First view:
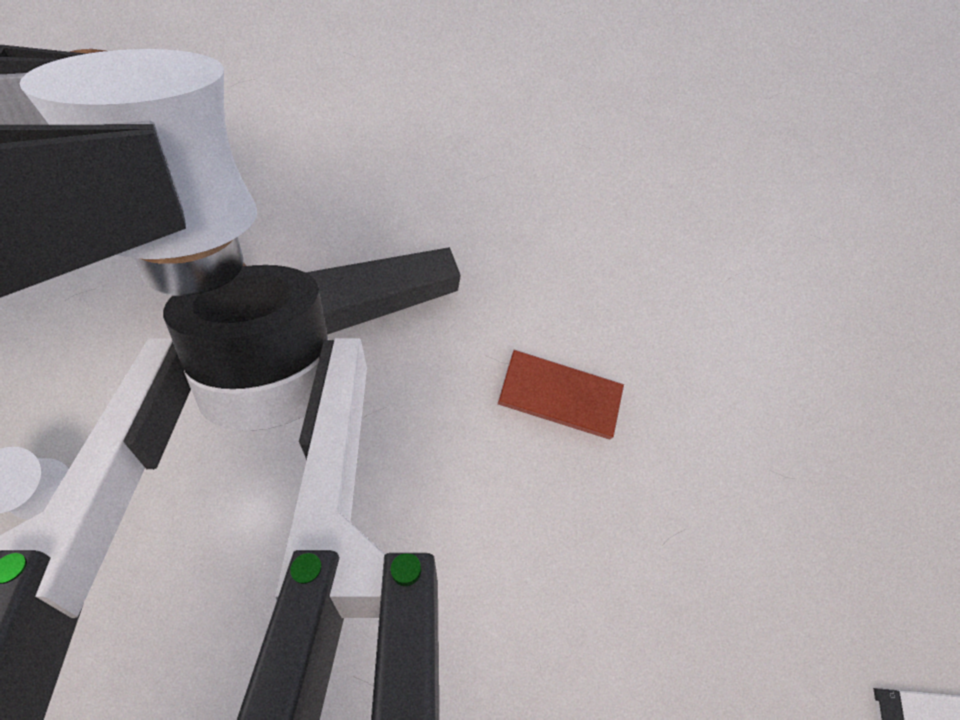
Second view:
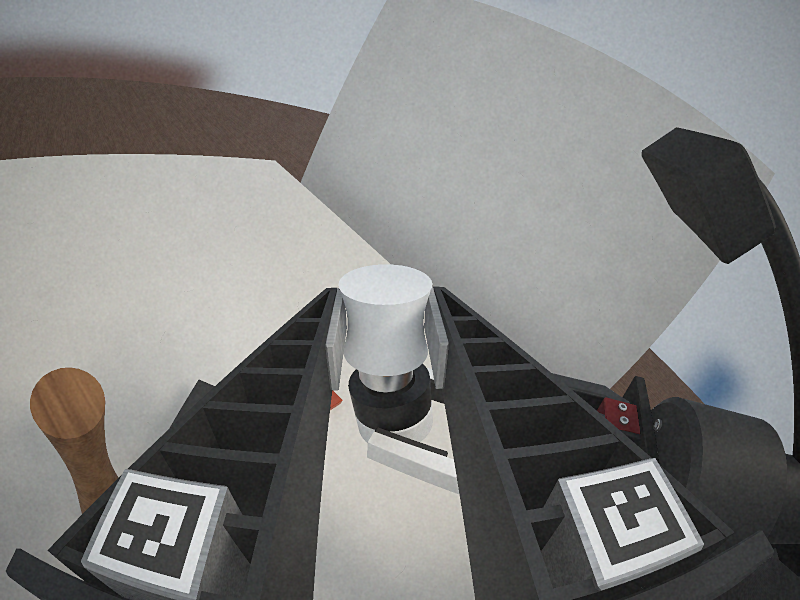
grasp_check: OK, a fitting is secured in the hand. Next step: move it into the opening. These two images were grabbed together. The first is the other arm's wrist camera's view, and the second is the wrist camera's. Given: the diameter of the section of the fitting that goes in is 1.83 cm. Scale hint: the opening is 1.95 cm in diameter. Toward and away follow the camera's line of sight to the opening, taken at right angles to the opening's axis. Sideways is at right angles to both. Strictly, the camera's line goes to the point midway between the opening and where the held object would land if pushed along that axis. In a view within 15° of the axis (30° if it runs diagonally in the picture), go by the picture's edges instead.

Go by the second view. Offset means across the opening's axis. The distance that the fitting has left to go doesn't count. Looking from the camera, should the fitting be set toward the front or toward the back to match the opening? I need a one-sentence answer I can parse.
It should be set toward the back.
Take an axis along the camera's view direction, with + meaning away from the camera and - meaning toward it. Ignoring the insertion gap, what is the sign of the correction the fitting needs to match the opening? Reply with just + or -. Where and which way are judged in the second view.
+
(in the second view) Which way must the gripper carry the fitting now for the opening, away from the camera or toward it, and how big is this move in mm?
Away from the camera, 7.0 mm.
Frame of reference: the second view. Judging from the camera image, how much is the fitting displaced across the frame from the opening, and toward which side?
0.8 mm toward the left
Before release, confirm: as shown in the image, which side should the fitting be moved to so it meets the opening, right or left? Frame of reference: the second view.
Right
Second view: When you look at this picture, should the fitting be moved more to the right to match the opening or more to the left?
right
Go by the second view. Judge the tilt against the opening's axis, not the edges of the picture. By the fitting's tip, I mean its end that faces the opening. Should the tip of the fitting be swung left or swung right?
It should be swung right.
